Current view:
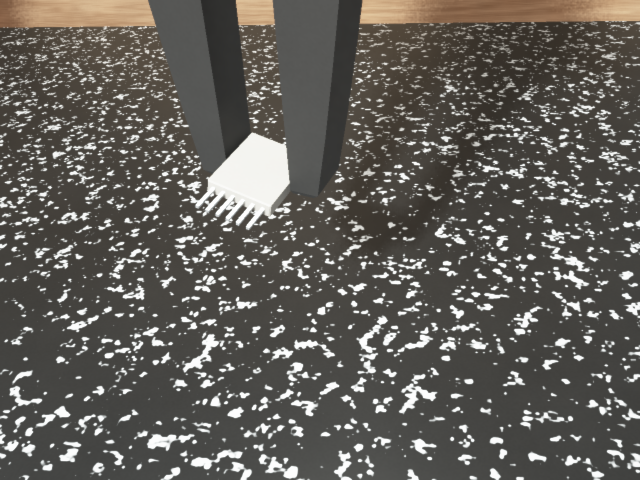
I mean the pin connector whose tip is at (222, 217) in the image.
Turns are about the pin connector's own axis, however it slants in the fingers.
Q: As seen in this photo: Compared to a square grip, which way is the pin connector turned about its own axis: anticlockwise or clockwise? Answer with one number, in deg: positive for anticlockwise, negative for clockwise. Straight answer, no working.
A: -11

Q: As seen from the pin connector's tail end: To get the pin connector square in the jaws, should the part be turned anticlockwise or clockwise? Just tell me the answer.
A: clockwise
